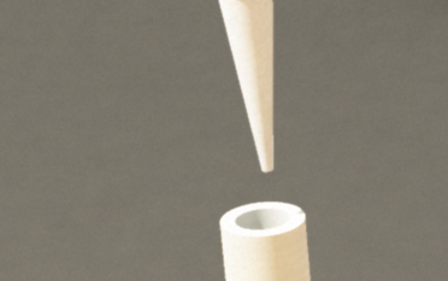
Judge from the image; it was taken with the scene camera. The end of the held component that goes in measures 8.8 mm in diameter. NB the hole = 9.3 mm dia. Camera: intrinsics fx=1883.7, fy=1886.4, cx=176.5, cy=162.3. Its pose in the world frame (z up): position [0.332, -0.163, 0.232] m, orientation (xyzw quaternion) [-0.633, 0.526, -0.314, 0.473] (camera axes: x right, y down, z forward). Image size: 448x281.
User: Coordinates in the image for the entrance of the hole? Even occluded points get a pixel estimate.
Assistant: [262, 219]

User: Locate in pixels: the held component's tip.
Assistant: [267, 169]

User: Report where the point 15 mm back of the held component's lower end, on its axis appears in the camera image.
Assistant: [256, 81]

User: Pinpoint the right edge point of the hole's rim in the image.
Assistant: [290, 216]

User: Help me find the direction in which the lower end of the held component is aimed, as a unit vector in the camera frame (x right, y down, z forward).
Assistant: [0.13, 0.94, 0.31]

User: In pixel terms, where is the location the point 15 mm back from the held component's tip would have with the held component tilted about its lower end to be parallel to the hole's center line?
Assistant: [259, 82]

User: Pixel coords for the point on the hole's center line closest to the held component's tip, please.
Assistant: [258, 171]

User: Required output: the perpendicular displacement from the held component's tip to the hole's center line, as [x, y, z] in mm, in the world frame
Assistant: [-0.6, 1.5, 0.0]

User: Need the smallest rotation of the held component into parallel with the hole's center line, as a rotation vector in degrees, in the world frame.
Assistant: [2, -2, 0]

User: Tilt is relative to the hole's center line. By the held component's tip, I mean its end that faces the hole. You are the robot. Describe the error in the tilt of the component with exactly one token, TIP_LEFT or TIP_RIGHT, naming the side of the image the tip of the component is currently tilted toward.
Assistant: TIP_RIGHT

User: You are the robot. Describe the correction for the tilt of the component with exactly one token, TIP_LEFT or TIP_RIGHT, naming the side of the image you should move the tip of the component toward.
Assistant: TIP_LEFT

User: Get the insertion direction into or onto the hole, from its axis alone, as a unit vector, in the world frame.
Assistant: [0.00, 0.00, -1.00]
